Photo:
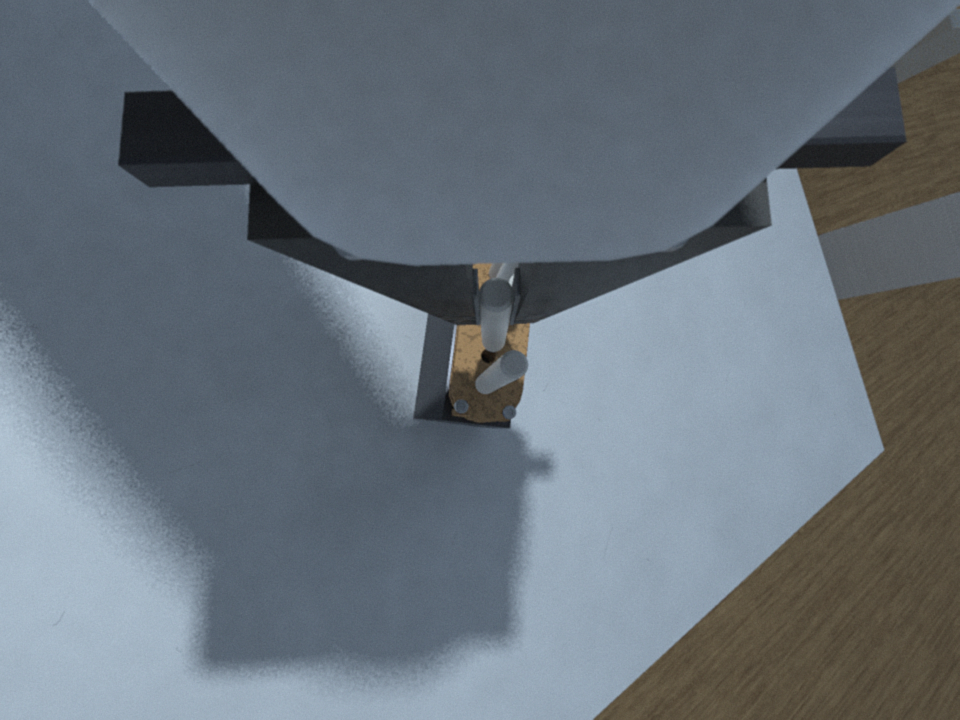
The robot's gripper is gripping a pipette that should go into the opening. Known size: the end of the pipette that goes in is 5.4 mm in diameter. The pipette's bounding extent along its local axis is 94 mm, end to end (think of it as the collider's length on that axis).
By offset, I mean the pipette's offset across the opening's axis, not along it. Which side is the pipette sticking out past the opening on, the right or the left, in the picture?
right
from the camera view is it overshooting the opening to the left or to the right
to the right
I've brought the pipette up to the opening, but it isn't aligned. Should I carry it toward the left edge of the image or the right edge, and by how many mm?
The left edge, 1.5 mm
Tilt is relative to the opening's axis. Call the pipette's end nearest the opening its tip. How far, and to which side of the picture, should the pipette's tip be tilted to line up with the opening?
8.3° to the left
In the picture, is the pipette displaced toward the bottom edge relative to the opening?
No
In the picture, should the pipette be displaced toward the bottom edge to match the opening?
Yes
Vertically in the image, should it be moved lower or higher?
Lower
